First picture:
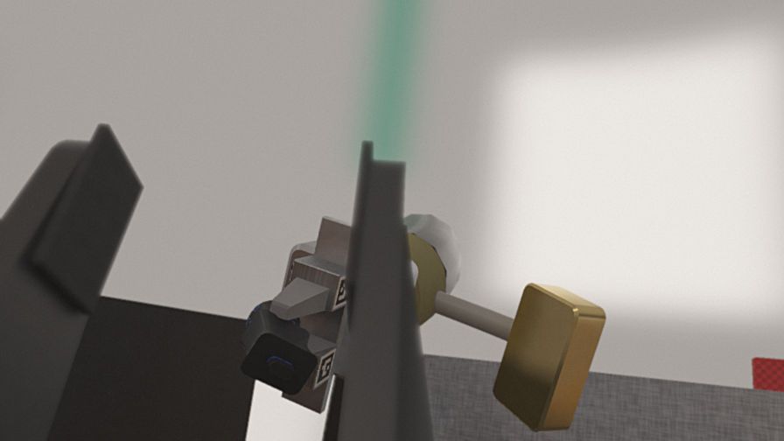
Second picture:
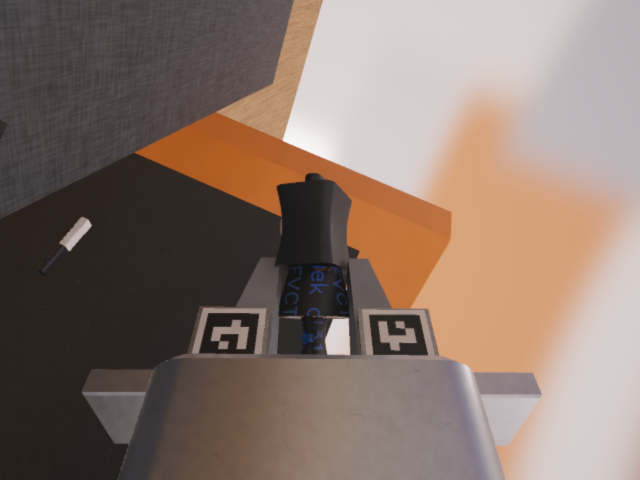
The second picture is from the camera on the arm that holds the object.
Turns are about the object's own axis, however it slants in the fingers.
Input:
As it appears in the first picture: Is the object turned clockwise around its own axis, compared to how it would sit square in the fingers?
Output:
yes

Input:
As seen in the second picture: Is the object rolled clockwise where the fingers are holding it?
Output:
no

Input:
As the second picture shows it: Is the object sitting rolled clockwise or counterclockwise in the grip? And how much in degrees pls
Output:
counterclockwise, 20°

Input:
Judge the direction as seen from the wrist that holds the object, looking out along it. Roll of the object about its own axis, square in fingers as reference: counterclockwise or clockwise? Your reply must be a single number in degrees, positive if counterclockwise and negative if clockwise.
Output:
20
